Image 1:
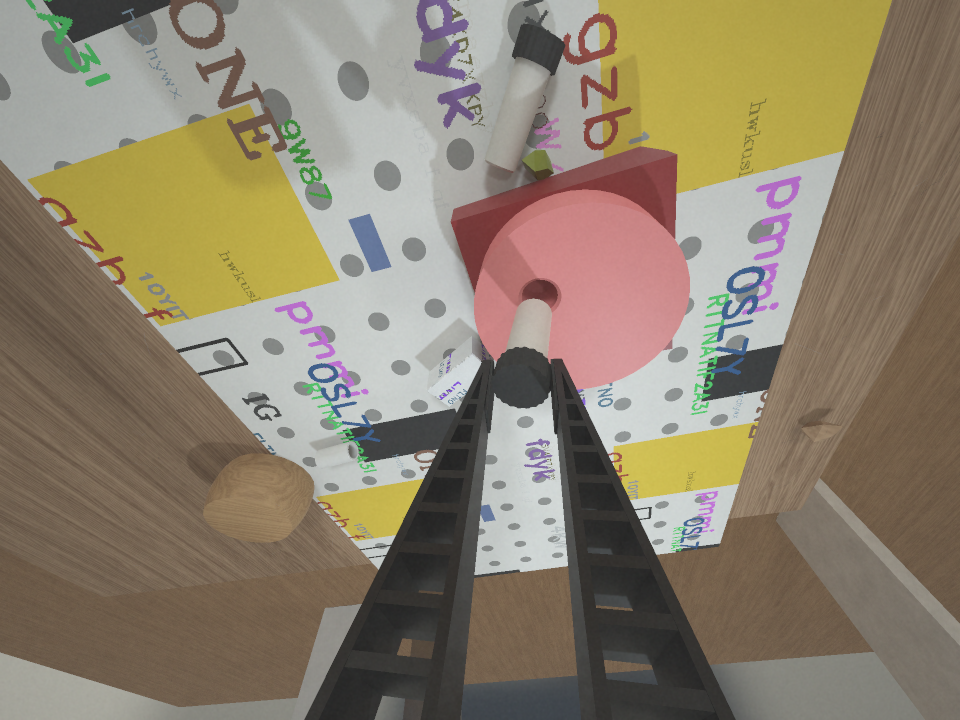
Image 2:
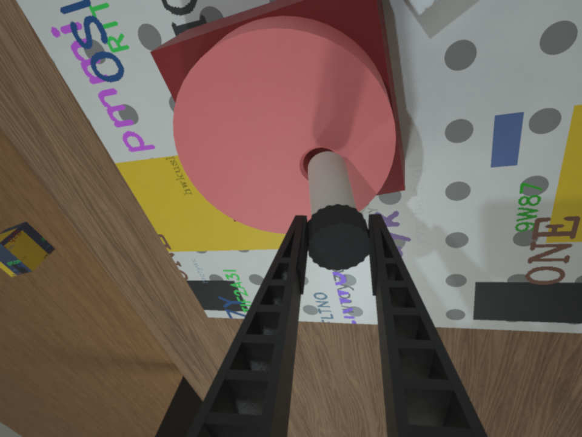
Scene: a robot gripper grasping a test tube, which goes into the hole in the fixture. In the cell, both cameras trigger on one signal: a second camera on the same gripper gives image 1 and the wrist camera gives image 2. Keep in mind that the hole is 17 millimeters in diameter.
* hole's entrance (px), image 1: (539, 297)
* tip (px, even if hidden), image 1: (533, 313)
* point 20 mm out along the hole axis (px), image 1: (541, 319)
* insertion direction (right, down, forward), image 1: [0.11, -0.60, 0.79]
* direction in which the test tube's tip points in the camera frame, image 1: [0.21, -0.60, 0.77]
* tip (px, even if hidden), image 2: (326, 167)
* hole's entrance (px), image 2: (321, 165)
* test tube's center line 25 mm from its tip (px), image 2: (331, 200)
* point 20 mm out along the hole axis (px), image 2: (319, 190)
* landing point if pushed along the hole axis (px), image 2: (327, 158)
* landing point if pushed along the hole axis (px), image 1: (533, 305)

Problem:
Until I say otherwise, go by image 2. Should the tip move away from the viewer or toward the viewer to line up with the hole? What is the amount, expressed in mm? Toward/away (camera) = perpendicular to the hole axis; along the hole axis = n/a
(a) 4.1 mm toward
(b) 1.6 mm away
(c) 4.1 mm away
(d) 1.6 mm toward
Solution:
c

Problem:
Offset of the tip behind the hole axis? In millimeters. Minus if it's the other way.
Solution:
-4.1

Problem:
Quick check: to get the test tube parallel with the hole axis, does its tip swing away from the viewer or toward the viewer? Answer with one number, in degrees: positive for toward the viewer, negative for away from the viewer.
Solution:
1

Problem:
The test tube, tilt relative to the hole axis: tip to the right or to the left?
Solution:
left

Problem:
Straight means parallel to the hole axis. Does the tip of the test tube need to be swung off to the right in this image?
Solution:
Yes.

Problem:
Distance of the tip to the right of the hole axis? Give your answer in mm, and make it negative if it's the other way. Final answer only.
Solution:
2.4

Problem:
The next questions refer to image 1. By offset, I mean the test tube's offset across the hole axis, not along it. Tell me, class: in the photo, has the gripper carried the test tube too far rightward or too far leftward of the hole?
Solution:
It has carried it too far leftward.

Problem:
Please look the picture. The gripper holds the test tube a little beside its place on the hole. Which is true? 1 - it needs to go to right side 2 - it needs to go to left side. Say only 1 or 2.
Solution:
1
